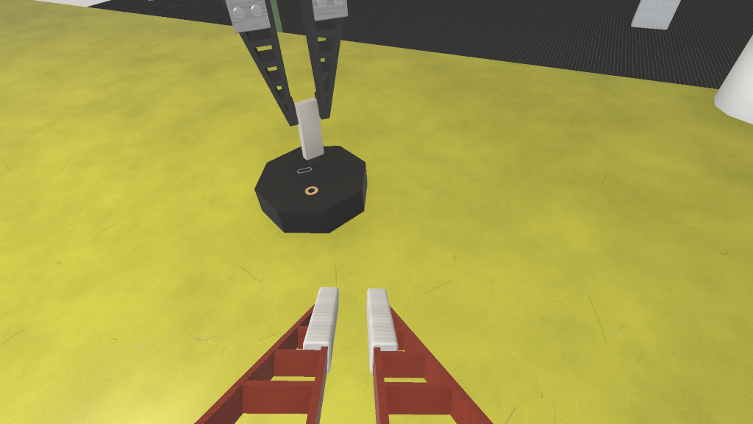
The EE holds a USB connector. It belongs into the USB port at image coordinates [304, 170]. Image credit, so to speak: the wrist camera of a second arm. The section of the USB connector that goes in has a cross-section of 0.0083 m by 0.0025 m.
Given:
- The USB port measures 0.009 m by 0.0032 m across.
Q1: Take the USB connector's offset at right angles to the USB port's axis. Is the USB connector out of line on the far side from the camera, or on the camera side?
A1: On the far side from the camera, 2 mm.
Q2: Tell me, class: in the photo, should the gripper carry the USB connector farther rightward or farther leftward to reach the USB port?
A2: It should carry it farther leftward.
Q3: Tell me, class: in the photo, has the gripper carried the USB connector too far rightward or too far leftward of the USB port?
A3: It has carried it too far rightward.
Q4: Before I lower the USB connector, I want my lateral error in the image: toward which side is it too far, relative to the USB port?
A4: The right.
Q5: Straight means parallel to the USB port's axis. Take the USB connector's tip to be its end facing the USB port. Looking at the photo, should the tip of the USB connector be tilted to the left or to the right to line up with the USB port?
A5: To the right.
